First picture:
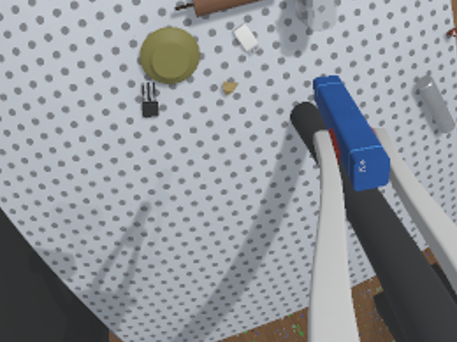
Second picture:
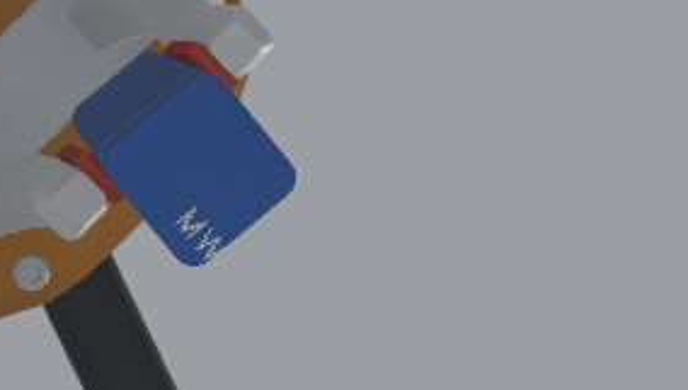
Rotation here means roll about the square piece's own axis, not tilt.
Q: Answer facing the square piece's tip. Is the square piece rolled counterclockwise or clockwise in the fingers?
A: Clockwise
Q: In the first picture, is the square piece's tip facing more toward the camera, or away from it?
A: Away
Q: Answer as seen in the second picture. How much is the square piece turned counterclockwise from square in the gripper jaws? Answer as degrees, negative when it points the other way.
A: -4
